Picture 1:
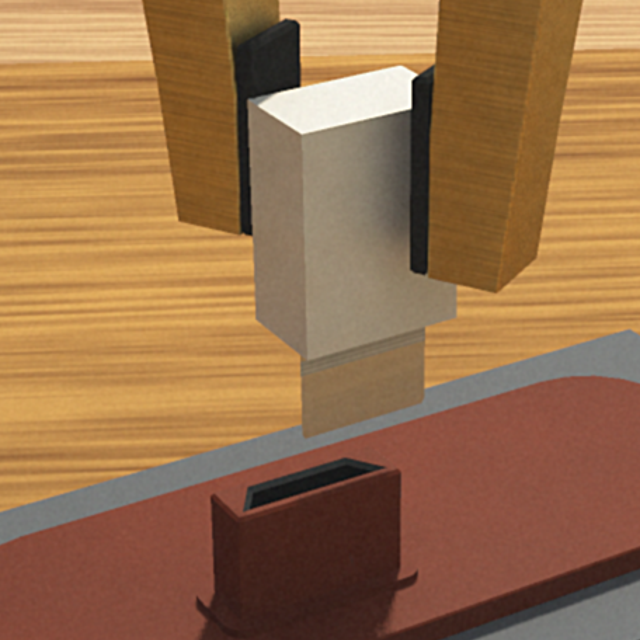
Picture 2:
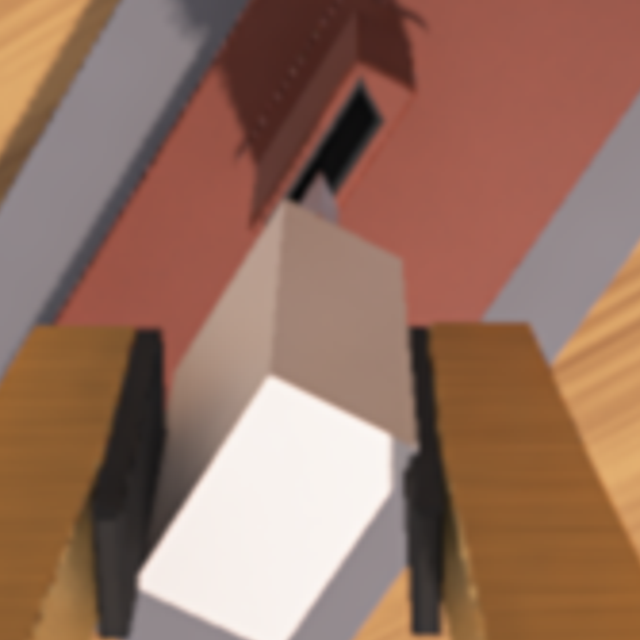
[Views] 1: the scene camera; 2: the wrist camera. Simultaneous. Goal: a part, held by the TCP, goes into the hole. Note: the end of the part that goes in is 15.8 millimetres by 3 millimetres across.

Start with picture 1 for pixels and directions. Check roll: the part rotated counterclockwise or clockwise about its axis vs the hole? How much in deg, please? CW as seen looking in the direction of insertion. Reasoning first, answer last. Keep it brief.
Across its tip, its midline runs from x=302, y=432 to x=411, y=398
Matched to the hole, that would run from x=301, y=432 to x=411, y=399
So it's rolled about 0°
Answer: 0°
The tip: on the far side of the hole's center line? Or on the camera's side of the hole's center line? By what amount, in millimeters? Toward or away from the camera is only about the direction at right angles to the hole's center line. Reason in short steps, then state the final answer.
Picture 1: tip at x=357, y=415, hole at x=306, y=480
Picture 2: tip at x=291, y=246, hole at x=331, y=162
Let g be the gap along the axis, d the offset away from picture 1's camera, and s the offset to the right in picture 1
s ≈ 5.7 mm
In picture 1 it looks 7.1 mm out along the axis: 0.86 g + 0.51 d - 0.01 s = 7.1
In picture 2 it looks 7.7 mm out along the axis: 0.43 g + 0.77 d + 0.46 s = 7.7
Solving: g = 6.6 mm, d = 2.9 mm
Answer: 2.9 mm to the far side
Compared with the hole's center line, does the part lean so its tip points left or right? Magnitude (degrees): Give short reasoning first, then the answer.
Tip at x=357, y=415
30 mm back along its center line: x=354, y=165
If it were straight, that would be at x=356, y=164
The difference has a component of 2.0 px left
At about 9.55 px/mm, that's 2.0 / 9.55 = 0.2 mm
Its rear end leans asin(0.2 / 30) = 0° that way
Answer: 0°
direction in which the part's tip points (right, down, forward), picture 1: [0.01, 0.89, 0.45]
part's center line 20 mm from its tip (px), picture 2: x=283, y=370
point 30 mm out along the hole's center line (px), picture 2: x=327, y=336
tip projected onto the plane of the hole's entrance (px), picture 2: x=294, y=212
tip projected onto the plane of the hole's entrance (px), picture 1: x=357, y=467
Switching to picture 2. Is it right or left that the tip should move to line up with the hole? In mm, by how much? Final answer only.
3.3 mm right
